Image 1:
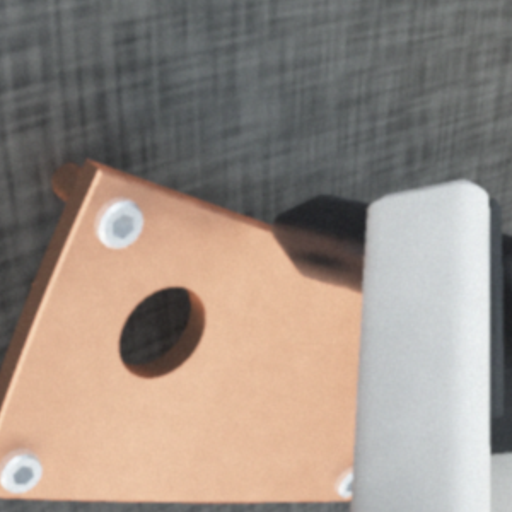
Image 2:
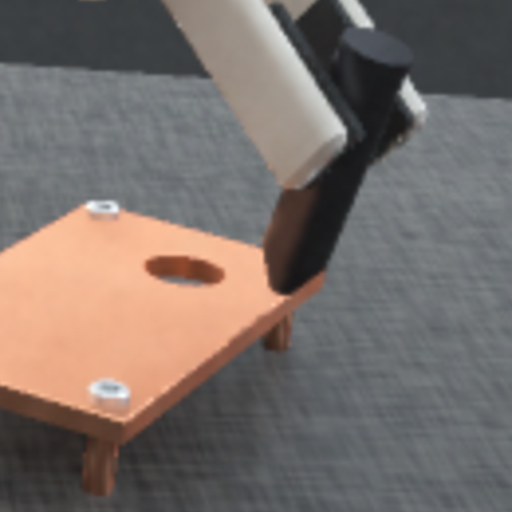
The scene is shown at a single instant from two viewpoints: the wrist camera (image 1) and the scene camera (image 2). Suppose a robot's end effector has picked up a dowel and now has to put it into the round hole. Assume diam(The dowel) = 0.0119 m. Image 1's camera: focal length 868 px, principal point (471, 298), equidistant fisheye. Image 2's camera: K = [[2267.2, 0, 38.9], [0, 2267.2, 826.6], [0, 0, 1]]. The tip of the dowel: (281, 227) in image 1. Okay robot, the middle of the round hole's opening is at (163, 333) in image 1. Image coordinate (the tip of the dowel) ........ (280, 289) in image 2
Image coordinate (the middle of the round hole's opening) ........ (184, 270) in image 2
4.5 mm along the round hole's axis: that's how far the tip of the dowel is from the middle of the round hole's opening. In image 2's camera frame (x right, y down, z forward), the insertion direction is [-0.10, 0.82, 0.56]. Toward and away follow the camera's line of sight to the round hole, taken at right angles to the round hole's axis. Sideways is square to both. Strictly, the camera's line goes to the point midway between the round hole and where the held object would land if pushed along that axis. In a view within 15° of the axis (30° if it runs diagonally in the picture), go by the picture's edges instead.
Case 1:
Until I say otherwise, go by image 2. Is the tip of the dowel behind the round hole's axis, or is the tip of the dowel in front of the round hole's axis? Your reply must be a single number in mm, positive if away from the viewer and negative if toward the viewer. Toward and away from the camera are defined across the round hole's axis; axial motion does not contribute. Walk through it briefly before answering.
Image 2: tip at (280, 289), round hole at (184, 270)
Image 1: tip at (281, 227), round hole at (163, 333)
Let g be the gap along the axis, d the offset away from image 2's camera, and s the offset to the right in image 2
s ≈ 16.9 mm
In image 2 it looks -0.9 mm out along the axis: 0.94 g + 0.34 d - 0.01 s = -0.9
In image 1 it looks 2.4 mm out along the axis: 0.69 g - 0.53 d - 0.5 s = 2.4
Solving: g = 4.5 mm, d = -14.6 mm
=> -14.6

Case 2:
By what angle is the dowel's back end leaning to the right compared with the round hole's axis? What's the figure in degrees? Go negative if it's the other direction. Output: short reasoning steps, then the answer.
Tip at (280, 289)
30 mm back along its center line: (344, 131)
If it were straight, that would be at (310, 113)
The difference has a component of 35.6 px to the right
At about 6.16 px/mm, that's 35.6 / 6.16 = 5.8 mm
Its back end leans asin(5.8 / 30) = 11° that way, so its tip points to the left
=> 11

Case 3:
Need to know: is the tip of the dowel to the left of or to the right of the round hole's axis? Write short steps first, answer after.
Tip at (280, 289), round hole at (184, 270)
Gap along the axis ≈ 4.5 mm
Pushed straight in, it lands at (276, 314)
Its miss has a component of 97.1 px to the right
Scale that way ≈ 5.73 px/mm
Offset = 97.1 / 5.73 = 16.9 mm
=> right

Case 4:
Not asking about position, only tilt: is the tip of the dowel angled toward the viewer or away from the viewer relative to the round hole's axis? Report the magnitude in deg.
8° away
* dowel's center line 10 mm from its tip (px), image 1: (335, 240)
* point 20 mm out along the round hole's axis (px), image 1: (244, 405)
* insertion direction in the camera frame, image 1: [-0.74, -0.44, 0.52]
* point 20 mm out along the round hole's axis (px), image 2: (200, 159)
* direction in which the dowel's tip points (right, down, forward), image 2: [-0.27, 0.69, 0.67]
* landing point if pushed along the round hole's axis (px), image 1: (263, 215)

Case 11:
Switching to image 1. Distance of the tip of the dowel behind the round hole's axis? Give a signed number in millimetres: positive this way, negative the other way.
1.9

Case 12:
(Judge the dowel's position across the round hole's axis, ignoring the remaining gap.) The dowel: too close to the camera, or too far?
Too far
